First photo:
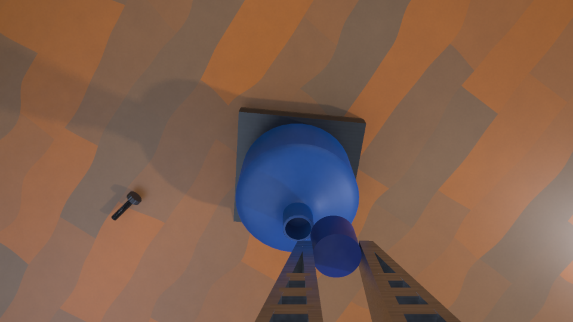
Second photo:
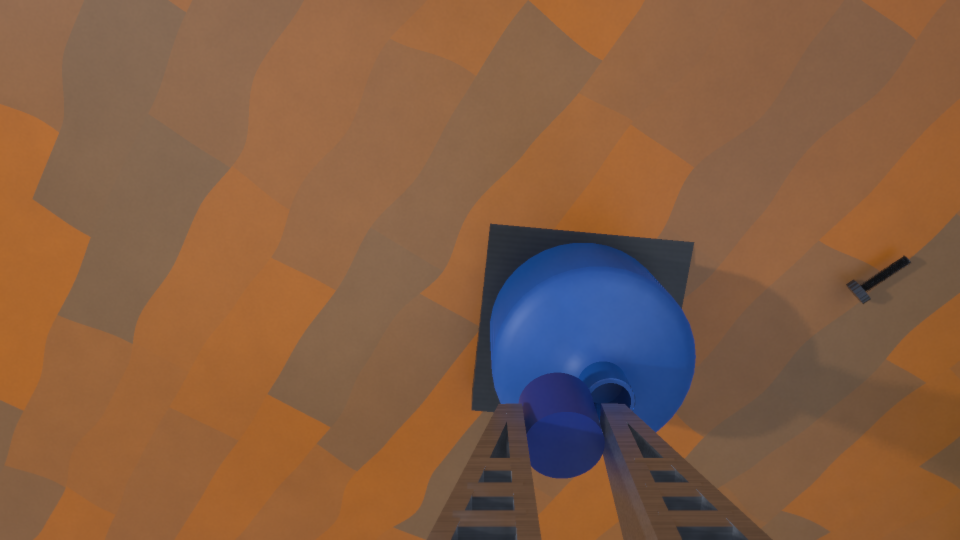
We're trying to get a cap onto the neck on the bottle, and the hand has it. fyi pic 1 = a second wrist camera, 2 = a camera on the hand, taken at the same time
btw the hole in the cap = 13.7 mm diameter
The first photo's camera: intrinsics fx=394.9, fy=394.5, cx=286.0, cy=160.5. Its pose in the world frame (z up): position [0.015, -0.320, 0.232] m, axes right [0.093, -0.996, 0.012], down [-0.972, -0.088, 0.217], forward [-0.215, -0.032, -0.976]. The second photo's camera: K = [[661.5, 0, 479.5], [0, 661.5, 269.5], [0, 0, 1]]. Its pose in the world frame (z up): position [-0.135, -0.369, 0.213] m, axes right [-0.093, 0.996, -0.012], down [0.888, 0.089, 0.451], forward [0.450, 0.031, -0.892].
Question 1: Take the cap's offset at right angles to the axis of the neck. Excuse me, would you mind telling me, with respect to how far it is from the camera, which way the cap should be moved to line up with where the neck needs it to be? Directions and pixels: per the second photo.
Farther from the camera
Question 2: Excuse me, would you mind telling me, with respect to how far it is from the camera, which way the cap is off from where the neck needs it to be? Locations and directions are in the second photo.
Too near the camera
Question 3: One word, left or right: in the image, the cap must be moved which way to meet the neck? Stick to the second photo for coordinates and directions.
right
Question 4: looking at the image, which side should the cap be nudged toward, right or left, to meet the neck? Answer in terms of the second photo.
right
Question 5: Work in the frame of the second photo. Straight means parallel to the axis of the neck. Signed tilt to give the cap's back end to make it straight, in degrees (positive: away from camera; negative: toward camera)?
-7°
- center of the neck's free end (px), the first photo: (298,228)
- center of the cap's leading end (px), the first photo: (332,235)
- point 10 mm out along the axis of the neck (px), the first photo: (298,244)
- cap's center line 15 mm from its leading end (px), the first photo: (336,256)
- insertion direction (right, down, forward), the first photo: [0.01, -0.40, 0.92]
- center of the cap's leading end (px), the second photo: (555,403)
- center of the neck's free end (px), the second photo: (609,402)
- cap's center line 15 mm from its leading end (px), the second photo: (564,445)
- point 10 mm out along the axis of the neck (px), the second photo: (618,424)
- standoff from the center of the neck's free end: 2.7 mm
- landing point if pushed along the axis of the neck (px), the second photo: (553,398)
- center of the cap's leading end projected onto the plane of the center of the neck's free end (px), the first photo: (331,231)
